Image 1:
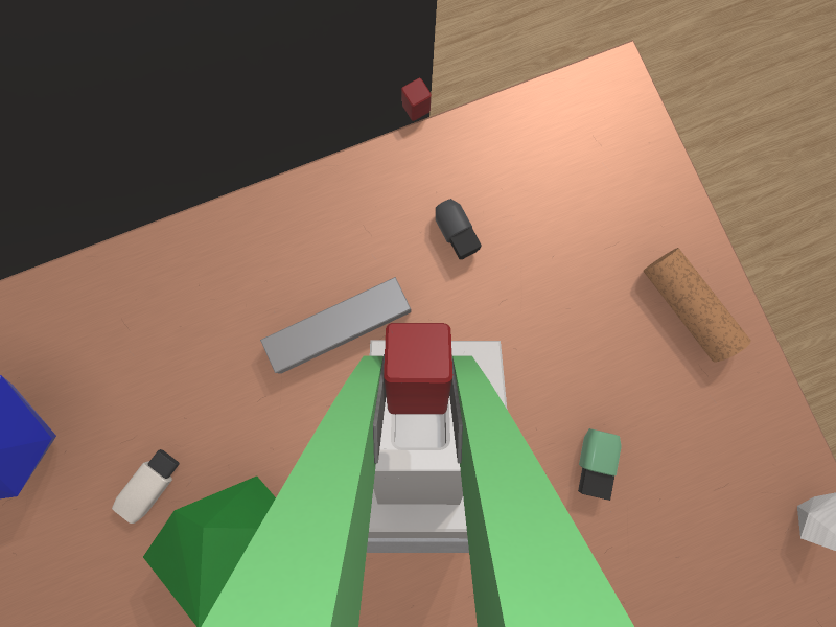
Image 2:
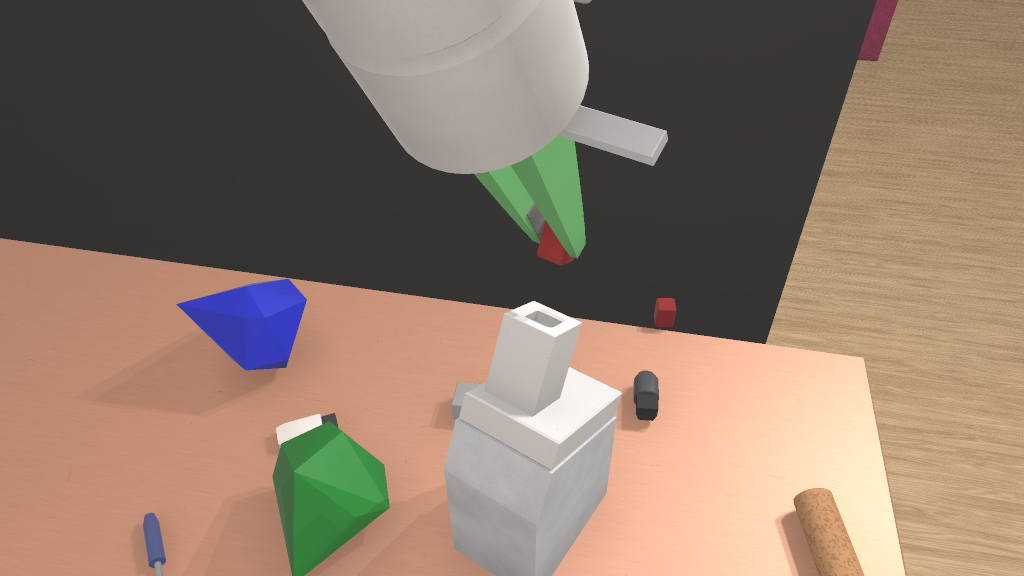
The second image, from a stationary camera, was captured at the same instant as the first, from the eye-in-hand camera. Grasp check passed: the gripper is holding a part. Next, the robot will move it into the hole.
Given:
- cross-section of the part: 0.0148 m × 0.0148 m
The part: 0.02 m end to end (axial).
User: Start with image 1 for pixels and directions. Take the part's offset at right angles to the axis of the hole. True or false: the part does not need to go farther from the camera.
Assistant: False
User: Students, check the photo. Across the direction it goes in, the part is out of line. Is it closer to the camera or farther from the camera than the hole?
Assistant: Closer
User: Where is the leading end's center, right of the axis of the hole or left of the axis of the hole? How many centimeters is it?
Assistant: Left, 0.12 cm
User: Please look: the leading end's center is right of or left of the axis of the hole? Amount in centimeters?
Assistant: Left, 0.12 cm
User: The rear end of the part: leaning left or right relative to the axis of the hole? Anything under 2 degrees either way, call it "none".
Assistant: none
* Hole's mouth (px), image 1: (420, 421)
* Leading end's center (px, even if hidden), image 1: (417, 387)
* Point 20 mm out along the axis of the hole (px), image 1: (421, 396)
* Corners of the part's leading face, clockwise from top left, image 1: (391, 363), (442, 364), (444, 412), (390, 412)
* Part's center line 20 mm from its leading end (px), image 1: (418, 351)
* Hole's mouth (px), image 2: (543, 317)
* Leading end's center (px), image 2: (554, 258)
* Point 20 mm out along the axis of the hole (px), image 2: (553, 282)
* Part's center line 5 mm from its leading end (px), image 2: (557, 249)
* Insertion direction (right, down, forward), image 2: [-0.23, 0.91, 0.35]
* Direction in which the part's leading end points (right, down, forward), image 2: [-0.23, 0.91, 0.36]
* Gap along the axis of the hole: 3.35 cm
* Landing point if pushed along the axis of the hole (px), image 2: (538, 318)
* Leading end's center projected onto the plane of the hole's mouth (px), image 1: (416, 431)
